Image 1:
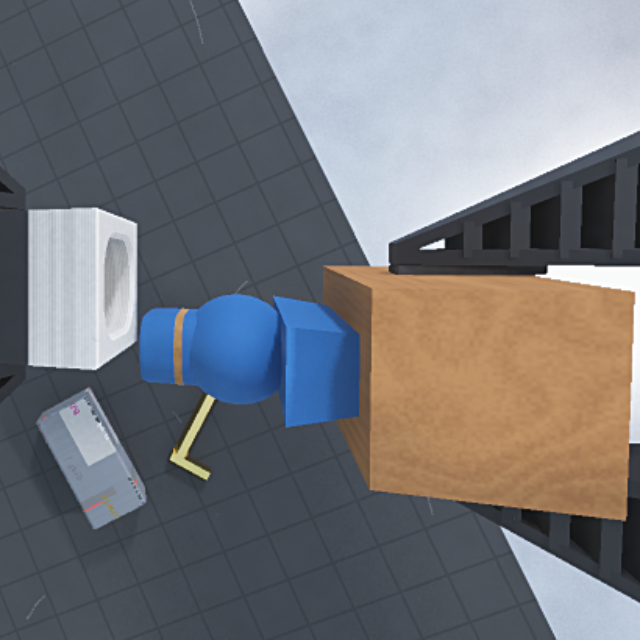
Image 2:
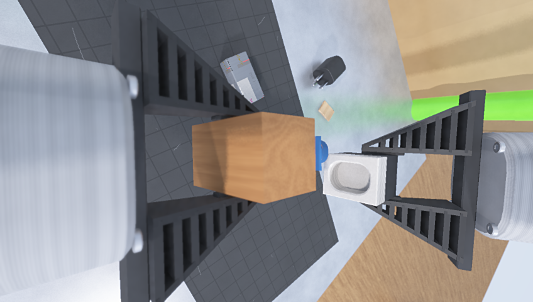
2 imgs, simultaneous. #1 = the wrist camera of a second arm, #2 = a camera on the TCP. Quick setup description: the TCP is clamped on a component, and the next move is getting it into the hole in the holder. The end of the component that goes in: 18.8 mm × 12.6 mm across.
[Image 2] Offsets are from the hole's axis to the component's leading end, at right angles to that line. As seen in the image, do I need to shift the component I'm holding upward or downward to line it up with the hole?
downward
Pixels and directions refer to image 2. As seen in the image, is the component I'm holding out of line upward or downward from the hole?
upward
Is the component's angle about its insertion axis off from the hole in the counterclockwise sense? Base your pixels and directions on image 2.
Yes.
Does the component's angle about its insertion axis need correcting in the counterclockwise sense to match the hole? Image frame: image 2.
No.
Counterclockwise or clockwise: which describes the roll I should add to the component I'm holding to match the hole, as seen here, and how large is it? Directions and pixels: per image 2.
Clockwise, 3°.
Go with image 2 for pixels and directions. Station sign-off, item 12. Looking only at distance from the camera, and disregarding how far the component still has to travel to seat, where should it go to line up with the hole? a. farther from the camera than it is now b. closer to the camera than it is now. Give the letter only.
b
